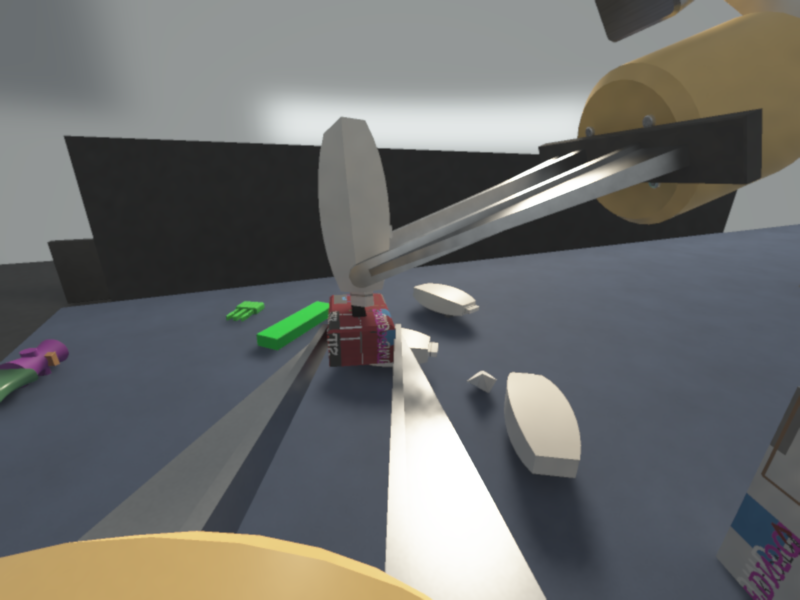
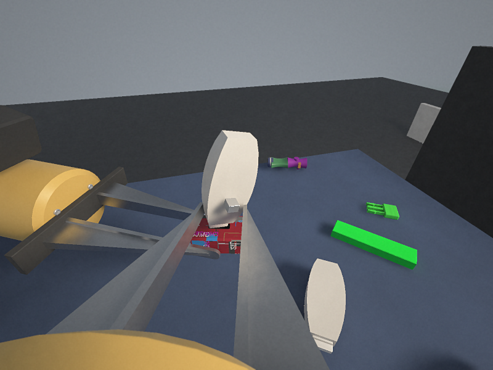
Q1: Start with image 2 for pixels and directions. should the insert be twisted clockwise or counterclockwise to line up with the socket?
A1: clockwise
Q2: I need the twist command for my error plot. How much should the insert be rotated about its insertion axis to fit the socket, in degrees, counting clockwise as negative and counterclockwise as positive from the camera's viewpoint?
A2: -23.9°
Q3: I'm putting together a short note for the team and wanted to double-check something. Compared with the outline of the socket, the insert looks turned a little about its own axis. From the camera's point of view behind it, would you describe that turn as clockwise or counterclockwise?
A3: Counterclockwise
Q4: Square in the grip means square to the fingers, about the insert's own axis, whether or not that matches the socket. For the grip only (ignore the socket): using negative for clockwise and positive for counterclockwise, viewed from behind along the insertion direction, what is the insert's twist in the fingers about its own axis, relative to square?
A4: 24.4°
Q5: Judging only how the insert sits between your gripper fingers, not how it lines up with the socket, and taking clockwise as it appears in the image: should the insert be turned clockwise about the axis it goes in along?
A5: Yes
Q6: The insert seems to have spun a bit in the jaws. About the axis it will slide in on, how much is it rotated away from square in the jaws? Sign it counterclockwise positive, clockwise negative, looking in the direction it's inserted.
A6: 24.4°
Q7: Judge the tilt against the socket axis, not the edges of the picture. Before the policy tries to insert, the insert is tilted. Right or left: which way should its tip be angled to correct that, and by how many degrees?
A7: Right, 13.4 degrees
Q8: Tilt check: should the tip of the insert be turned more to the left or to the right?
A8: right
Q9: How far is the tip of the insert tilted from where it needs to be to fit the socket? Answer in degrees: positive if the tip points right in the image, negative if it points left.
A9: -13.4°
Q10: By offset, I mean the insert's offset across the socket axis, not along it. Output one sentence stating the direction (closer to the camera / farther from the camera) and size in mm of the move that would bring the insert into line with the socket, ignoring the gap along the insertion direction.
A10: Move it 2 mm farther from the camera.
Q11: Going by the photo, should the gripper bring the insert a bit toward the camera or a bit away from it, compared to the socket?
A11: A bit away from the camera, 2 mm.
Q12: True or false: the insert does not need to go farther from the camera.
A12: False
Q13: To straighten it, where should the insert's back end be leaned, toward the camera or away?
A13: It should be leaned toward the camera.
